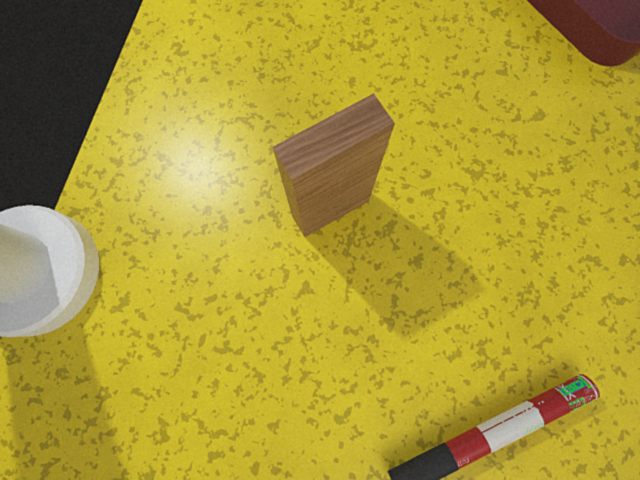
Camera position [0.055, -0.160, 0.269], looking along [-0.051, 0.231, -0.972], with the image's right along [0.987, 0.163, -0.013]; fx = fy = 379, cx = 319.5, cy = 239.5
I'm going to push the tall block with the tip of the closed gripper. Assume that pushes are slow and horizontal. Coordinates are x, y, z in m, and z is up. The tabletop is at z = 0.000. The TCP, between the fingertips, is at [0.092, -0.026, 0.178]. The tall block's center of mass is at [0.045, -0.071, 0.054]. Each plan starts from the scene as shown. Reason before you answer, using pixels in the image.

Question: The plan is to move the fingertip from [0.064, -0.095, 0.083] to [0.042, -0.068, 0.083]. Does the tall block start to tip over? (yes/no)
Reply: Center of mass: [331, 180]
Path: [362, 207] to [328, 154]
The push is 0.083 m up, and the edge of the base is 0.009 m past the center of mass.
Tipping takes table friction over about 0.1, and most tables have more.
Answer: yes

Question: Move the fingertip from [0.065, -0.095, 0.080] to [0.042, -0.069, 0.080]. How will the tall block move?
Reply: Center of mass: [331, 180]
Path: [364, 208] to [328, 158]
The push is 0.080 m up, and the edge of the base is 0.009 m past the center of mass.
Tipping takes table friction over about 0.1, and most tables have more.
Answer: It starts to tip over.
